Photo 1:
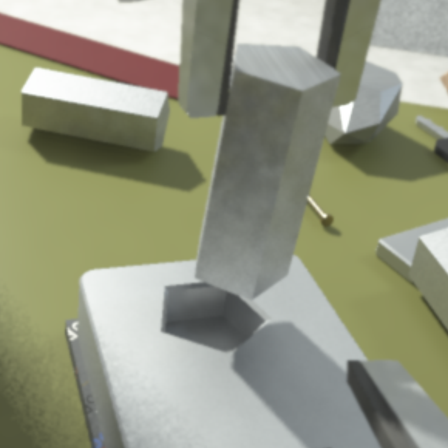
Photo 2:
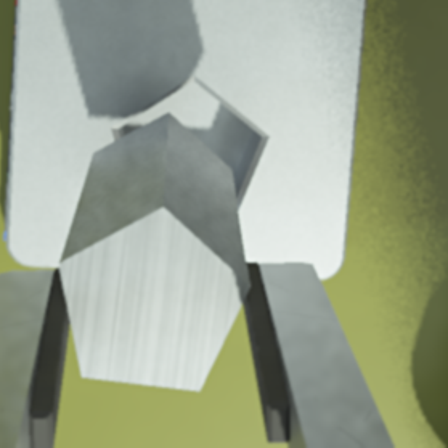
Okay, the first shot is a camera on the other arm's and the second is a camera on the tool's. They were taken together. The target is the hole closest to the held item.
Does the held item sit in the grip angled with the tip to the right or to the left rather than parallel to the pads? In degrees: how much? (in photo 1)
Left, 2°

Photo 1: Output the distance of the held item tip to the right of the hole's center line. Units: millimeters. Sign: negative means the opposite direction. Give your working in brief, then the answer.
Tip at (237, 266), hole at (211, 312)
Gap along the axis ≈ 12.2 mm
Pushed straight in, it lands at (231, 307)
Its miss has a component of 18.4 px to the right
Scale that way ≈ 4.25 px/mm
Offset = 18.4 / 4.25 = 4.3 mm
Answer: +4.3

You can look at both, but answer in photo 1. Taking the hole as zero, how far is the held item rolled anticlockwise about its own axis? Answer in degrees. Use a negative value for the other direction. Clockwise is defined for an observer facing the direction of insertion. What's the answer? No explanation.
-4

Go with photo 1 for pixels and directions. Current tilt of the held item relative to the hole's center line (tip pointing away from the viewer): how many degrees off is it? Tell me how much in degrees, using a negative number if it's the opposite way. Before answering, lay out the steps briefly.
If it were straight, the held item would be seen about 54° from end-on
It's seen about 53° from end-on
Its back end leans 54 - 53 = 1° toward the viewer, so its tip points away from the viewer
Answer: +1

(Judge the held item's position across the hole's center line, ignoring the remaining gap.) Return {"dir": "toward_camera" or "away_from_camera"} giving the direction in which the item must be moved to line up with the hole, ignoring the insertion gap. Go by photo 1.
{"dir": "toward_camera"}

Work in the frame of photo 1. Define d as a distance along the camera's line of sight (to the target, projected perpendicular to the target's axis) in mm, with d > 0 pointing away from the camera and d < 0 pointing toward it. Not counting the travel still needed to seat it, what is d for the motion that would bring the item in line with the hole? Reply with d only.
-2.8

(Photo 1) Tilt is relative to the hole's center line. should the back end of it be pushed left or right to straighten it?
left

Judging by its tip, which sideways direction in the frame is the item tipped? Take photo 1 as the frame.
Left
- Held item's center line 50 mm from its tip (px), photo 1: (281, 69)
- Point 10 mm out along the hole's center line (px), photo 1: (216, 278)
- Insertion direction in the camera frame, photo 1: [-0.10, 0.87, 0.47]
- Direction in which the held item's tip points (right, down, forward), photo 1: [-0.15, 0.85, 0.50]
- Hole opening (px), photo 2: (189, 157)
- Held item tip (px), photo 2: (159, 183)
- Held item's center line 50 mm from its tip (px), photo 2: (151, 301)
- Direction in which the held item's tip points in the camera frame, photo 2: [-0.01, -0.09, 1.00]
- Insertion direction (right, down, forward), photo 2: [-0.05, -0.13, 0.99]
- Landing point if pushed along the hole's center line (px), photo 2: (158, 160)

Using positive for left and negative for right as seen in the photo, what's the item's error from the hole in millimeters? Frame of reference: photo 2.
+5.2 mm

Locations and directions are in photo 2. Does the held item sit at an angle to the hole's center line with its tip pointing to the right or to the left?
Right
